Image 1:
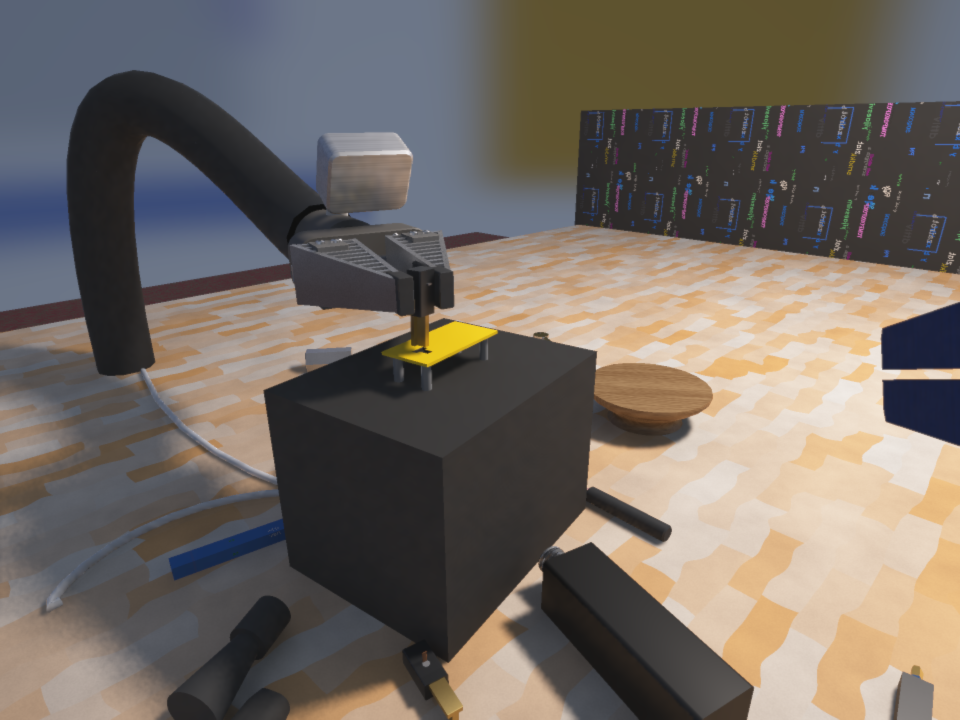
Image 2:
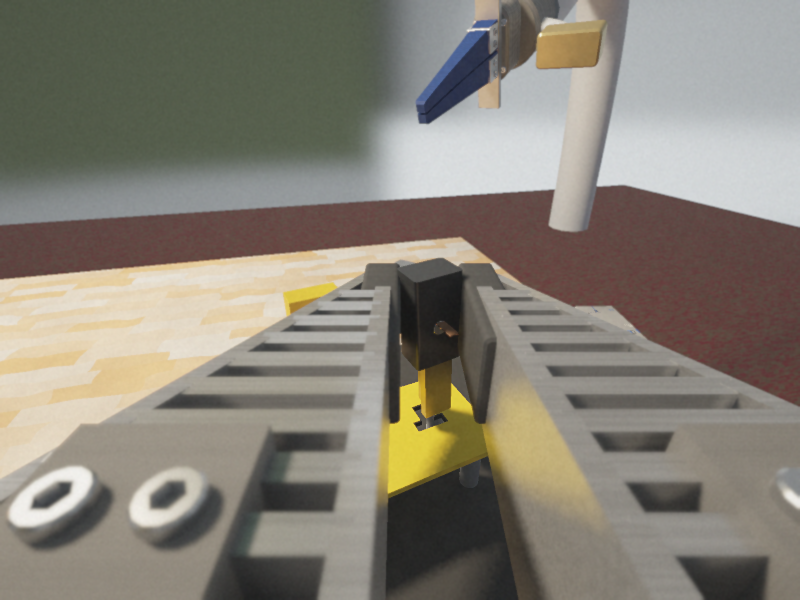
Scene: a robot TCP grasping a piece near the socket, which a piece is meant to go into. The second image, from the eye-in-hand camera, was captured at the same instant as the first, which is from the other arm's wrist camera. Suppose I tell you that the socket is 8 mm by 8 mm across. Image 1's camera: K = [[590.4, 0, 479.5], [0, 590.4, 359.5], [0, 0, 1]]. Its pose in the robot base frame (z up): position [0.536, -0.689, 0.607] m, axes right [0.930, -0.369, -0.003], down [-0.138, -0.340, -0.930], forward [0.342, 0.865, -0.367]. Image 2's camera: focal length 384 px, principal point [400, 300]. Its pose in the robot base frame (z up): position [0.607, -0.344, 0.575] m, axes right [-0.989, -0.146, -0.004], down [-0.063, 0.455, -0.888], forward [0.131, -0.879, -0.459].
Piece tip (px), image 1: [421, 345]
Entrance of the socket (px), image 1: [423, 350]
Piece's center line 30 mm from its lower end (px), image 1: [420, 286]
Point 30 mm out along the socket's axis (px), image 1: [421, 292]
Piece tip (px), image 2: [430, 404]
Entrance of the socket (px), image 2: [425, 415]
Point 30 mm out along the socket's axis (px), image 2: [429, 316]
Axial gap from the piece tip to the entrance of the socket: 3.4 mm
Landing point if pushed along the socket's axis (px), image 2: [430, 414]
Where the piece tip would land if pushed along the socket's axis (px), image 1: [421, 351]
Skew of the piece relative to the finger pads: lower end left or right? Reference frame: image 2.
Right
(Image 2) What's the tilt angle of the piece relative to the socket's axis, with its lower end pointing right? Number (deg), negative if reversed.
+2
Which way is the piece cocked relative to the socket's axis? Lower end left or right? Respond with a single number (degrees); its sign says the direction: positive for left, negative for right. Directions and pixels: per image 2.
-2
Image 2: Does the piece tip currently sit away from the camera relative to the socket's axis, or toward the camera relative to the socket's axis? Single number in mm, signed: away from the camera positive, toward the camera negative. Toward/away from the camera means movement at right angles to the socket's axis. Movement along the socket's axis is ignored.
+0.4
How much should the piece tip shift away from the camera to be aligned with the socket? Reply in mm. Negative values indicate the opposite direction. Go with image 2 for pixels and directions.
-0.4
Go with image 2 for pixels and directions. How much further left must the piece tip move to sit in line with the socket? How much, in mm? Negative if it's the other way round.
+1.2
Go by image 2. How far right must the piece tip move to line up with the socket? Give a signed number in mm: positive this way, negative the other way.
-1.2
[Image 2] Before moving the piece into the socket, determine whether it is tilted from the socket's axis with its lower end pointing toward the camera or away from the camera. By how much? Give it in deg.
Away, 1°
